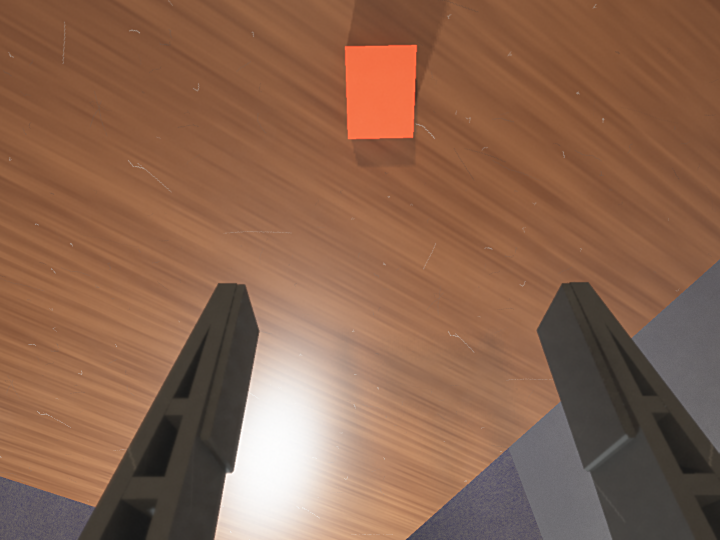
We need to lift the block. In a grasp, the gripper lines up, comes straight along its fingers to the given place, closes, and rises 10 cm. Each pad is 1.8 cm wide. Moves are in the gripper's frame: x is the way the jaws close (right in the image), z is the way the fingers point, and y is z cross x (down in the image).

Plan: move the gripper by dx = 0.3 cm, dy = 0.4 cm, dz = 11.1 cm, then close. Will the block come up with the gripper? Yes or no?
Yes

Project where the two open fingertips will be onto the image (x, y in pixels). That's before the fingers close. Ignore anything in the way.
[306, 100] and [470, 100]

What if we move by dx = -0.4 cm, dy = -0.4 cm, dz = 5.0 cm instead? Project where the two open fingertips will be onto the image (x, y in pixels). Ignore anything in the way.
[263, 168] and [487, 168]

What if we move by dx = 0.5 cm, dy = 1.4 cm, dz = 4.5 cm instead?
[298, 223] and [506, 223]

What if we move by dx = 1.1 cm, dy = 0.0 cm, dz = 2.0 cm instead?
[307, 248] and [566, 247]
